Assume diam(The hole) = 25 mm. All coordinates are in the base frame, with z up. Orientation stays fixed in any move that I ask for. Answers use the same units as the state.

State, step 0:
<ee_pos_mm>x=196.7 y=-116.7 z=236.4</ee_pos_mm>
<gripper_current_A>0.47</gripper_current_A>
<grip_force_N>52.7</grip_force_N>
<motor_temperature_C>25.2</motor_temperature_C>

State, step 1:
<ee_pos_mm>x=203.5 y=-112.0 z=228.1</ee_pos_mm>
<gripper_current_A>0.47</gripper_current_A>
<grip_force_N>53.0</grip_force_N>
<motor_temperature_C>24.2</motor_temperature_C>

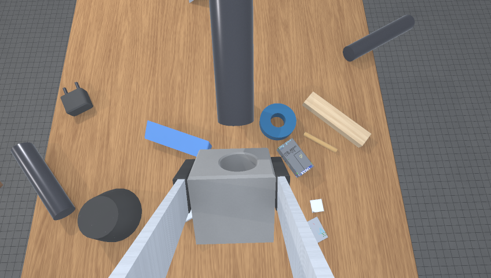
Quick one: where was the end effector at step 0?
x=196.7 y=-116.7 z=236.4
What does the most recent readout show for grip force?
53.0 N
